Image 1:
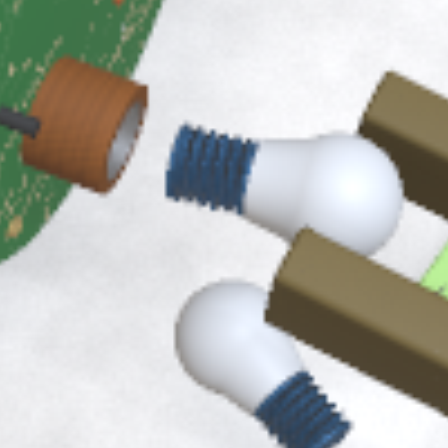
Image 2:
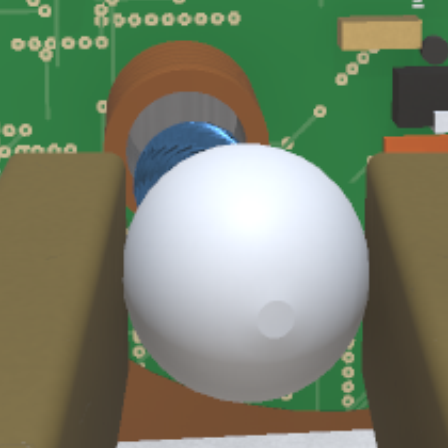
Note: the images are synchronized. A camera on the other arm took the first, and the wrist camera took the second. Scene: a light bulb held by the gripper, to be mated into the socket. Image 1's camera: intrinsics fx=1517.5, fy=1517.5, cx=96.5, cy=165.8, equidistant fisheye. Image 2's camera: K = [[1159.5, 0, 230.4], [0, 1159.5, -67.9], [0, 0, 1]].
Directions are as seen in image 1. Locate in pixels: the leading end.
(175, 160)

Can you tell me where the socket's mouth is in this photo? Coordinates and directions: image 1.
(124, 140)

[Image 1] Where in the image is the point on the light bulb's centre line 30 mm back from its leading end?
(344, 201)

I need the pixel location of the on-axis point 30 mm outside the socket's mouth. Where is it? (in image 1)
(284, 203)

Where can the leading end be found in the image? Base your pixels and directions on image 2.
(191, 177)

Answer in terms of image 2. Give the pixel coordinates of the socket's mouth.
(186, 150)

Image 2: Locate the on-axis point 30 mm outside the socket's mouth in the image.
(201, 250)

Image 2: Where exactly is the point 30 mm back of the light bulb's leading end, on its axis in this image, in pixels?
(249, 274)

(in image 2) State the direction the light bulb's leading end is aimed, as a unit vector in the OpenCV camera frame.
[-0.21, -0.08, 0.97]

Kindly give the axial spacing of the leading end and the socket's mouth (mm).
9.7 mm

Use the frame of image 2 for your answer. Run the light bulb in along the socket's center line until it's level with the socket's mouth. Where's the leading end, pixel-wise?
(187, 150)

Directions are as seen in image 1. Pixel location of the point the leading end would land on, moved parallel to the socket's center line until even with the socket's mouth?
(124, 140)

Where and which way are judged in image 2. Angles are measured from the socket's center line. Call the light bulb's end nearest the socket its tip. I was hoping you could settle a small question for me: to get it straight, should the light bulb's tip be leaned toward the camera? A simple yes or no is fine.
Yes

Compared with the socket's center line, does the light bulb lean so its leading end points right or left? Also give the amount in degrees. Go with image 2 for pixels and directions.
left, 7 deg

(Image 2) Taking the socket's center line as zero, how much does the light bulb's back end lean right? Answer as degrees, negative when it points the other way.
+7
